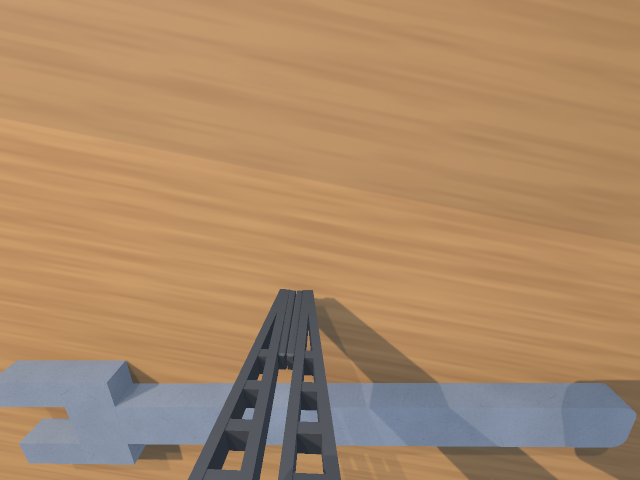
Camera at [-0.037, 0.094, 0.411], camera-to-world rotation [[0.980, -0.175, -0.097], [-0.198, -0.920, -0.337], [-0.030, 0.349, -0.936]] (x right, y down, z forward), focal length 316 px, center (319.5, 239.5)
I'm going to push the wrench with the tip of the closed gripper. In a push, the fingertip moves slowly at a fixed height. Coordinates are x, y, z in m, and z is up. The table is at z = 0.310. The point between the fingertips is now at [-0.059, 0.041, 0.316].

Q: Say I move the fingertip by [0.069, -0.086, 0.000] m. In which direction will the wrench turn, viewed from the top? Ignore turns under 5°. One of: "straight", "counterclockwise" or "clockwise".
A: clockwise

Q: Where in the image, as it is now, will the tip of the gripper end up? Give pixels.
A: [502, 449]

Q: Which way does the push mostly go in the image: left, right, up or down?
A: right

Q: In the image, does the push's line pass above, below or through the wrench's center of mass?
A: Above it
